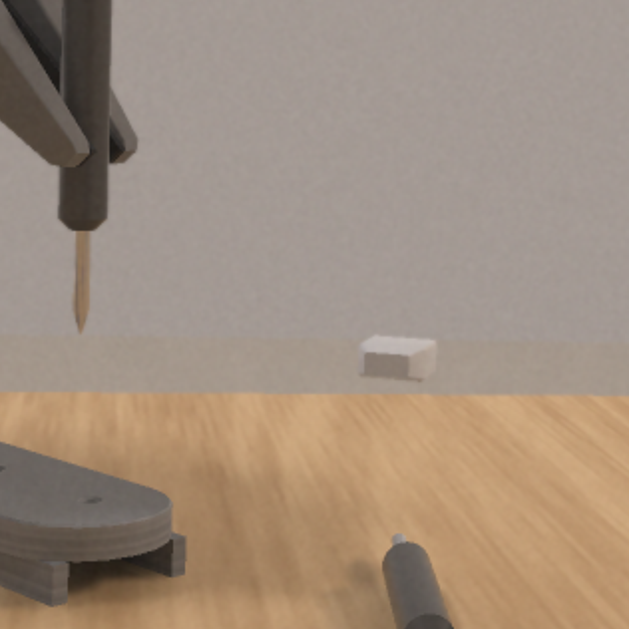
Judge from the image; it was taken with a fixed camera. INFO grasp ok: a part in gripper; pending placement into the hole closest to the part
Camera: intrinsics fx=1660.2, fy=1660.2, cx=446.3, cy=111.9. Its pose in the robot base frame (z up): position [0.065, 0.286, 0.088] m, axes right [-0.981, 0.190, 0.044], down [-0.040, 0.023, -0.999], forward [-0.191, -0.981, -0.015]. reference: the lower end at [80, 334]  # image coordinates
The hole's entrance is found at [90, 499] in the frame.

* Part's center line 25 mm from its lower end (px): [83, 190]
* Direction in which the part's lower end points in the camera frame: [-0.02, 1.00, 0.00]
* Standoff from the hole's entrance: 29.3 mm
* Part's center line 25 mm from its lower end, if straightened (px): [86, 190]
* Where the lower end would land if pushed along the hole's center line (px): [73, 501]

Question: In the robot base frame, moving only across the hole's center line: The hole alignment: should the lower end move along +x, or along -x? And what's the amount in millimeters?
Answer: 2.8 mm -x

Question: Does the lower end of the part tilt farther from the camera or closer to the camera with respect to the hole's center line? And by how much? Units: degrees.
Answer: 1° closer

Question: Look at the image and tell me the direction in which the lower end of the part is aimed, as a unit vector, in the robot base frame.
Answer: [-0.02, 0.01, -1.00]

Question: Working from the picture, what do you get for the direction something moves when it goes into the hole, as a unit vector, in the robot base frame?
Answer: [0.00, 0.00, -1.00]
